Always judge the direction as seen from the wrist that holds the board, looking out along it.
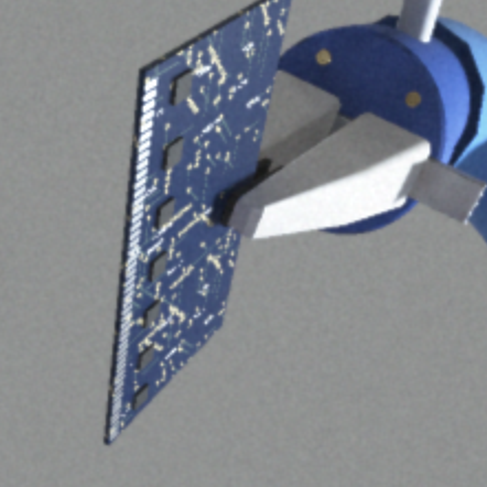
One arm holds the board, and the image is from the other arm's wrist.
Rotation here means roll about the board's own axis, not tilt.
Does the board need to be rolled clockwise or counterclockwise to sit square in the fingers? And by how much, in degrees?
4.9° counterclockwise

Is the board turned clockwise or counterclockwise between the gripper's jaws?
clockwise
